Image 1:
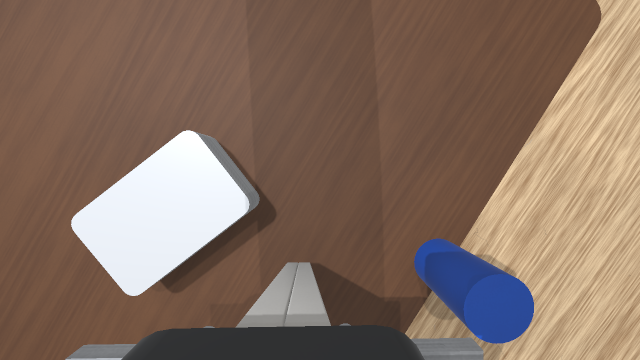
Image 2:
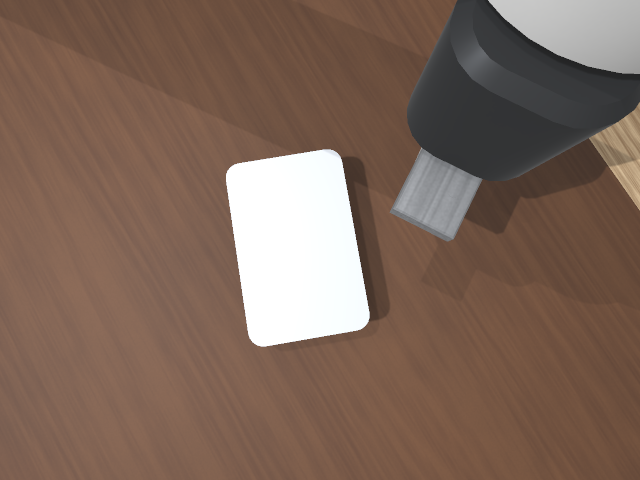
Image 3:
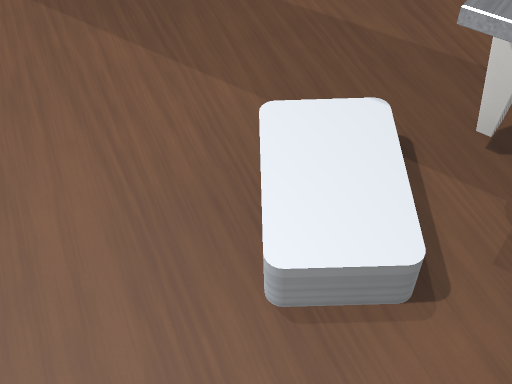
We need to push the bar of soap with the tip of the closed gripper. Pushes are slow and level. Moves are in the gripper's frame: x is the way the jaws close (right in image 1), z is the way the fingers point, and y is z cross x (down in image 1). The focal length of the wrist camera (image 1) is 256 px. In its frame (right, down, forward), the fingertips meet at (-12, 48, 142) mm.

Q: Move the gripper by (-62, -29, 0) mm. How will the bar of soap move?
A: It slides along with almost no turn.

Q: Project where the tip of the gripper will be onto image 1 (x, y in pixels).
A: (185, 217)
